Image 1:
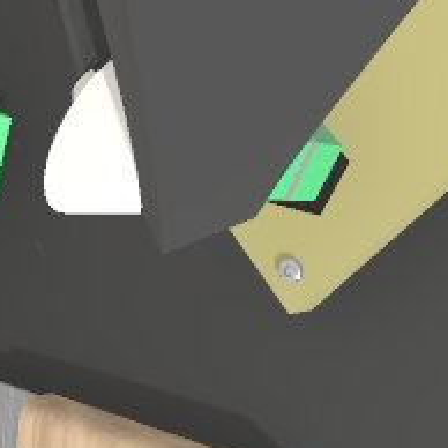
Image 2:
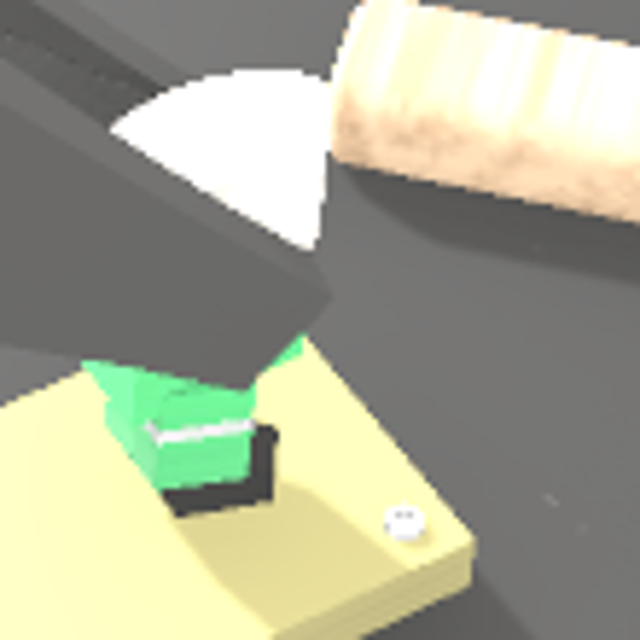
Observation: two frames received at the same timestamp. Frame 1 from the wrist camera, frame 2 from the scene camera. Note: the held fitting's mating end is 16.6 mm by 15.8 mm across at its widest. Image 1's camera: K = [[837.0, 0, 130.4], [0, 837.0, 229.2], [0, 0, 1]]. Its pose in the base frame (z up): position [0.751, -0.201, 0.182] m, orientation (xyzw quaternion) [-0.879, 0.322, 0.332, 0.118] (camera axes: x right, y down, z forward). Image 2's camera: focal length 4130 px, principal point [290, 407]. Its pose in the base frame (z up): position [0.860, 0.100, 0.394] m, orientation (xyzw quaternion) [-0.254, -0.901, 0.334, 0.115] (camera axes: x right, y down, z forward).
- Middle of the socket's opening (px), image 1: [302, 168]
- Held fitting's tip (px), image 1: [298, 154]
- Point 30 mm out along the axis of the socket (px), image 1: [200, 158]
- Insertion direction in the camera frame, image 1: [0.66, -0.01, 0.75]
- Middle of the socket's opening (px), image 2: [208, 459]
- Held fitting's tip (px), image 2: [184, 437]
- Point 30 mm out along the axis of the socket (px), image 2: [215, 271]
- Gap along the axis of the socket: 5.4 mm
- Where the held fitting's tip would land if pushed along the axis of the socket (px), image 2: [183, 470]
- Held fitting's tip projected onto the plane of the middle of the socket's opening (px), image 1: [314, 156]
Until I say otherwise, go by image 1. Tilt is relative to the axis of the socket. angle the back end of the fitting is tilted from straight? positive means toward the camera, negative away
-2°
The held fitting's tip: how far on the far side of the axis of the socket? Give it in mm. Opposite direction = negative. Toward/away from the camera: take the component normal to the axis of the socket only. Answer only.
-2.1
